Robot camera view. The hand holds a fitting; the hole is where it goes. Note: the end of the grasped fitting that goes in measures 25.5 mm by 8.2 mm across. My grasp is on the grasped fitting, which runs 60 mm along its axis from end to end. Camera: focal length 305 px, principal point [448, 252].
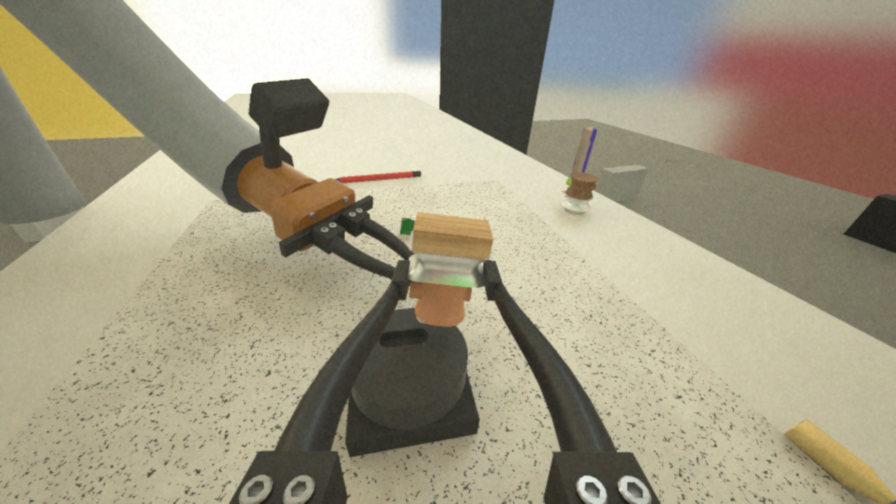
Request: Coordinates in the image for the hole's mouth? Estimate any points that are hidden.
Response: [404, 337]
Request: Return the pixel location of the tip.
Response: [438, 320]
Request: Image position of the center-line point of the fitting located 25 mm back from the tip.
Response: [444, 284]
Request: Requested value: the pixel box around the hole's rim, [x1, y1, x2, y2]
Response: [379, 328, 428, 346]
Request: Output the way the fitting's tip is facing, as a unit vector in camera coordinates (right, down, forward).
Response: [-0.13, 0.86, 0.49]
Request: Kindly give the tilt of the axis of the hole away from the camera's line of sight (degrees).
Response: 41°
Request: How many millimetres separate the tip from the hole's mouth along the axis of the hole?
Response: 10.1 mm
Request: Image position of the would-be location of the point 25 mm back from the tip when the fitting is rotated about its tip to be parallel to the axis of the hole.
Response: [439, 286]
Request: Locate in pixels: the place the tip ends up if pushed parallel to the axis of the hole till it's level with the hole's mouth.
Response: [438, 331]
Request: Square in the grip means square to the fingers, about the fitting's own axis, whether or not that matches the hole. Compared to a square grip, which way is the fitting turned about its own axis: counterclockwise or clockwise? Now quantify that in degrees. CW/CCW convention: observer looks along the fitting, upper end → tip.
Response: 0°
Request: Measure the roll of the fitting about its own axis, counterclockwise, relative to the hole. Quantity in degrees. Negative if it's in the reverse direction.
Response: -11
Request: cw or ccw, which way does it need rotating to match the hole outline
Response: ccw
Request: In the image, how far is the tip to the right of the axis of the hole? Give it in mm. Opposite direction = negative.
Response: 20.0
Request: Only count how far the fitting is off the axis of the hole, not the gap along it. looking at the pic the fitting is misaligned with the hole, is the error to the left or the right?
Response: to the right
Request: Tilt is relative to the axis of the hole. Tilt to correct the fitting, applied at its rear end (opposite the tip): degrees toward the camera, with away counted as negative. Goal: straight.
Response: 4°
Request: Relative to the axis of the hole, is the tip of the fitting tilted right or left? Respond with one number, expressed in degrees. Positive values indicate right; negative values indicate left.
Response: -6
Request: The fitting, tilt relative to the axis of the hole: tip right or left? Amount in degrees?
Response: left, 6°
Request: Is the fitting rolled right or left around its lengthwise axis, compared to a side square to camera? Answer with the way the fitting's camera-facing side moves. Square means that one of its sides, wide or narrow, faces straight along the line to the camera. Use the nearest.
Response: right
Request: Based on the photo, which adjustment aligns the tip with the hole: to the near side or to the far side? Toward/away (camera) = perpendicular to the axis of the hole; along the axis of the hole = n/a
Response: near side
